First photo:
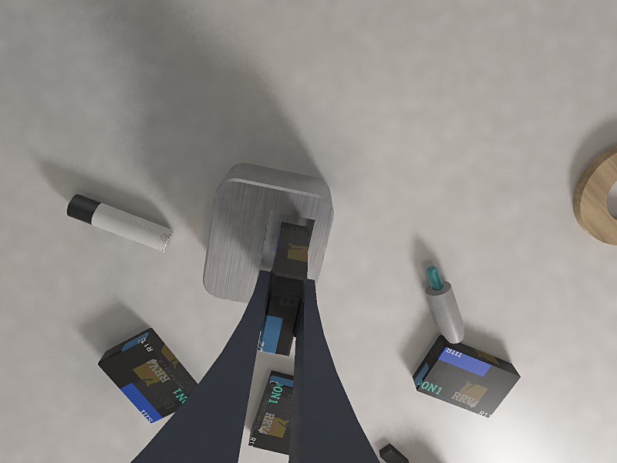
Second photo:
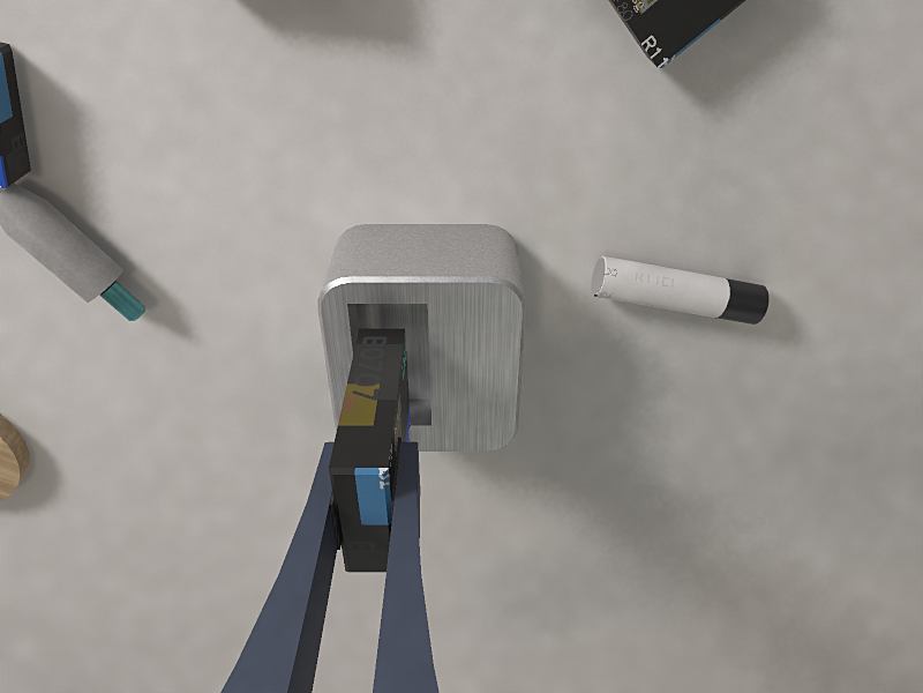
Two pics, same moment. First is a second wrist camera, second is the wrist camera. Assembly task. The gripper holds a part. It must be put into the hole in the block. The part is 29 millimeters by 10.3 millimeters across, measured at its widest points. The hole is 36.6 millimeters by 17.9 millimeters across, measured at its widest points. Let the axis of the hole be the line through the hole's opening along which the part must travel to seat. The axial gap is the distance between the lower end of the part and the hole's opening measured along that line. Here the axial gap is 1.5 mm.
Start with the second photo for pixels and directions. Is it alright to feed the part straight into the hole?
Yes. It's lined up and straight, so slide it straight in.
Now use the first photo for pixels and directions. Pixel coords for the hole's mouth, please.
(283, 257)
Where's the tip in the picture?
(287, 256)
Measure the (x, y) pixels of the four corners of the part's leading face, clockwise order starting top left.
(283, 223), (305, 227), (291, 288), (270, 284)
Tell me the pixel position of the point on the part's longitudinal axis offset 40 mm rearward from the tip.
(282, 309)
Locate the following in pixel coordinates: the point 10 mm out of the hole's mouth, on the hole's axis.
(282, 268)
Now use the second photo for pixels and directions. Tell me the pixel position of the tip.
(386, 376)
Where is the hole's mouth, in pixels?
(392, 368)
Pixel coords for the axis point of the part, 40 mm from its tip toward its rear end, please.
(367, 507)
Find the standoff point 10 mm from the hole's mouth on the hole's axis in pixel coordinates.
(388, 395)
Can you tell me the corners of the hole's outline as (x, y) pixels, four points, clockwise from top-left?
(347, 303), (427, 303), (431, 425), (361, 425)
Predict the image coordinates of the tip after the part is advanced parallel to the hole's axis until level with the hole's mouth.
(387, 373)
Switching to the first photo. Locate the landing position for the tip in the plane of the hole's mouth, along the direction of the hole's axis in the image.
(287, 255)
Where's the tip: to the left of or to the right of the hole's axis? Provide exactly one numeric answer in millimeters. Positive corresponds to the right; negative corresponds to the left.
1.4
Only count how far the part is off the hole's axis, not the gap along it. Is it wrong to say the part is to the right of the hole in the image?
No
